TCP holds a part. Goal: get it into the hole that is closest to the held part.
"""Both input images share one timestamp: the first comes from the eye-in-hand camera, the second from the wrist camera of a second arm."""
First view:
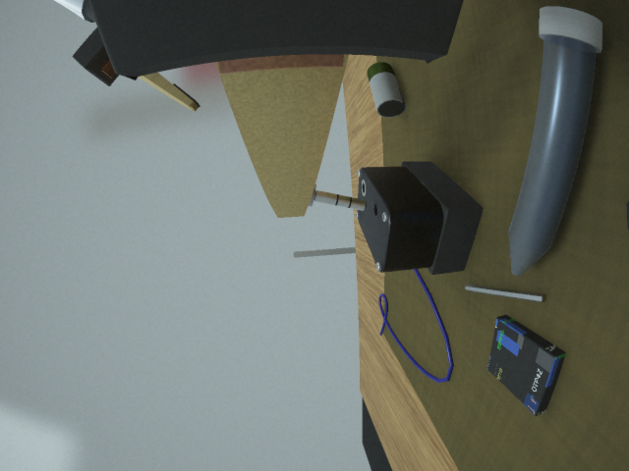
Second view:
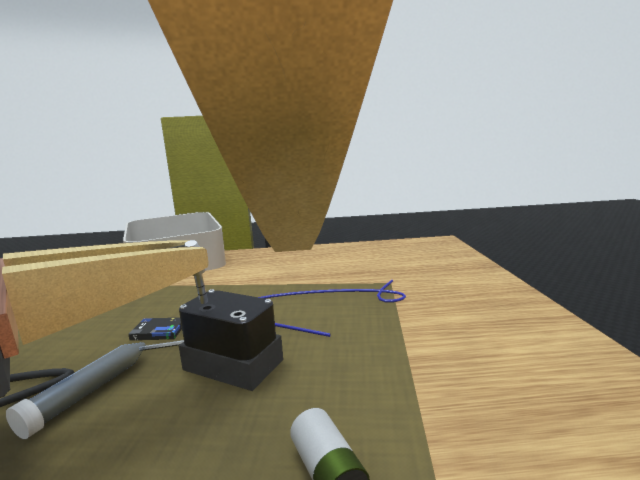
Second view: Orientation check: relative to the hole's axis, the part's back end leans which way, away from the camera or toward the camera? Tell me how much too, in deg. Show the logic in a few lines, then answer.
If it were straight, the part would be seen about 67° from end-on
It's seen about 53° from end-on
Its back end leans 67 - 53 = 14° toward the camera, so its tip points away from the camera
Final answer: 14 deg toward

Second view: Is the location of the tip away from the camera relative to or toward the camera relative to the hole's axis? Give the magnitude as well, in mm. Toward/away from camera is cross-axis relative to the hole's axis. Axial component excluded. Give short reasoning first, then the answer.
The second view: tip at (204,302), hole at (207,307)
The first view: tip at (365,205), hole at (375,210)
Let g be the gap along the axis, d the offset away from the second view's camera, and s the offset to the right in the second view
s ≈ -1.7 mm
In the second view it looks 4.7 mm out along the axis: 0.91 g + 0.4 d = 4.7
In the first view it looks -2.8 mm across the axis (down is positive): 0.96 d + 0.26 s = -2.8
Solving: g = 6.2 mm, d = -2.5 mm
Final answer: 2.5 mm toward

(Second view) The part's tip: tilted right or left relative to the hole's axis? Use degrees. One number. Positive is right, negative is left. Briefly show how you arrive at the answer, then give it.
Tip at (204,302)
50 mm back along its center line: (191,247)
If it were straight, that would be at (195,241)
The difference has a component of 4.5 px left
At about 1.43 px/mm, that's 4.5 / 1.43 = 3.1 mm
Its back end leans asin(3.1 / 50) = 4° that way, so its tip points right
Final answer: 4

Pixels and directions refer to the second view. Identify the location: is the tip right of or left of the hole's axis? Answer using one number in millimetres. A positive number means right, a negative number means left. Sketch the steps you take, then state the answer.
Tip at (204,302), hole at (207,307)
Gap along the axis ≈ 6.2 mm
Pushed straight in, it lands at (205,309)
Its miss has a component of 2.2 px left
Scale that way ≈ 1.32 px/mm
Offset = 2.2 / 1.32 = 1.7 mm
Final answer: -1.7
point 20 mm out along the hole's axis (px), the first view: (341,211)
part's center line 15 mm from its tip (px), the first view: (340,200)
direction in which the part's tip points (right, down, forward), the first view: [0.98, 0.18, 0.08]
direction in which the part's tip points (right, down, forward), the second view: [0.03, 0.86, 0.50]
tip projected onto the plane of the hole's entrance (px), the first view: (376,205)
